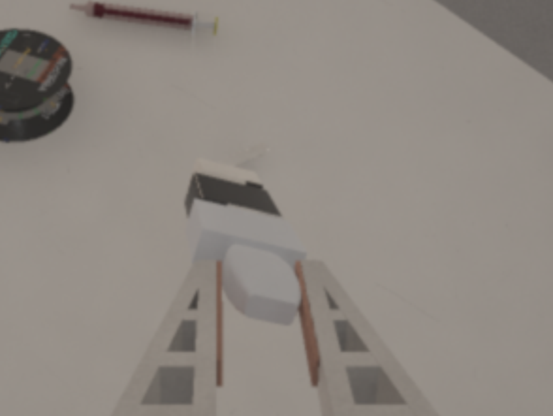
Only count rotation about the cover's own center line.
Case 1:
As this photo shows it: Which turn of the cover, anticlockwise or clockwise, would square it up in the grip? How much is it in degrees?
Anticlockwise, 16°
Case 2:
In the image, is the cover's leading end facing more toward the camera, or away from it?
Away
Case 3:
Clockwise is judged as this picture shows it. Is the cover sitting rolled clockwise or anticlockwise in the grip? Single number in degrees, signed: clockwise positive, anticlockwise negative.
16
